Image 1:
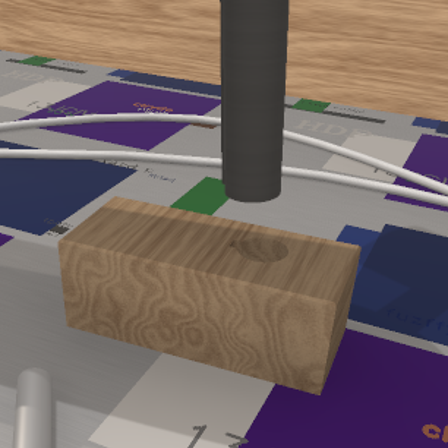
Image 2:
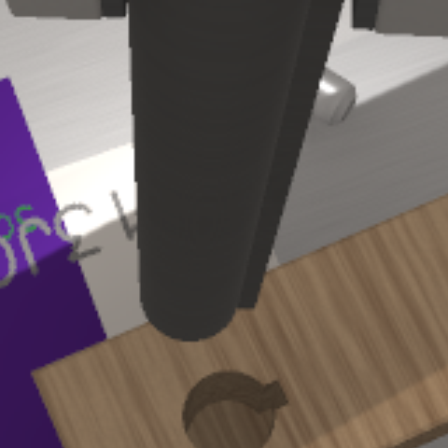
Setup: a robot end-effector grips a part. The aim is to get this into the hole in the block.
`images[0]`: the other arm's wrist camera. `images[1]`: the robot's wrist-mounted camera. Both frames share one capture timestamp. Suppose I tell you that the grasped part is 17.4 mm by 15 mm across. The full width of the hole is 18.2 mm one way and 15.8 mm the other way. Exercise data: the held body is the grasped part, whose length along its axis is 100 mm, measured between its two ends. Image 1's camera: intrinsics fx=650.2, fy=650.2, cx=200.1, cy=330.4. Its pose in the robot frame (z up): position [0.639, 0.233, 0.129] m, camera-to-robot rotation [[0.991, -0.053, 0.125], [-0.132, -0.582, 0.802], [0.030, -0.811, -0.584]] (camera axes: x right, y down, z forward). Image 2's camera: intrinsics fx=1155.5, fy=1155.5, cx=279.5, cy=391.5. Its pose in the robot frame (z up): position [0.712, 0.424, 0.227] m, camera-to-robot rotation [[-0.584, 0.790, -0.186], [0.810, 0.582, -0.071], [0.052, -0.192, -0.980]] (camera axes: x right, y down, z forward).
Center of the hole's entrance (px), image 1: (262, 249)
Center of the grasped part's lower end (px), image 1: (252, 191)
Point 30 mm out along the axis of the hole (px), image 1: (272, 155)
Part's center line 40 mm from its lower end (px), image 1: (255, 29)
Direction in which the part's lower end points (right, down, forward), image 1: [0.03, 0.82, 0.57]
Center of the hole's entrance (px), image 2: (228, 415)
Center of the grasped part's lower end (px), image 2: (189, 293)
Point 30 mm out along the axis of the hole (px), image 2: (230, 380)
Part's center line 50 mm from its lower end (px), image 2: (203, 154)
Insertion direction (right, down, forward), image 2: [-0.05, 0.19, 0.98]
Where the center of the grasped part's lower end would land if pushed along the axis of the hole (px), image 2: (193, 334)
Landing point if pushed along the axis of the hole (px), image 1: (245, 272)
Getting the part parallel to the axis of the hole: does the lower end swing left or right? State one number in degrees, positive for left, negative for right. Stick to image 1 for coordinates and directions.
3.4
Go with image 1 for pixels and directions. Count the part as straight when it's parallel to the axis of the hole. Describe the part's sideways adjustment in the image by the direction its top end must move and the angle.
Right, 3.4°
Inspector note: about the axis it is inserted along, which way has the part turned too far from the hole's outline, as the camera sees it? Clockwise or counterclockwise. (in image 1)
clockwise
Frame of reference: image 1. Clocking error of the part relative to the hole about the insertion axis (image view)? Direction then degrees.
CW 26.2 deg
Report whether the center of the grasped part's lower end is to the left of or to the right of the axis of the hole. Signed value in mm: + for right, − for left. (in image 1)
-4.4
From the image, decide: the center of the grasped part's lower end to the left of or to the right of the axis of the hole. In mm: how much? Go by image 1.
Left, 4.4 mm
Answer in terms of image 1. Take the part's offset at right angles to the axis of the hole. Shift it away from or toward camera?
Away
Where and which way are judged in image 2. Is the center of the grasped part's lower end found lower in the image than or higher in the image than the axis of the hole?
Higher
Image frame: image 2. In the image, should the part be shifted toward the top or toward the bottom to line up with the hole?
Toward the bottom
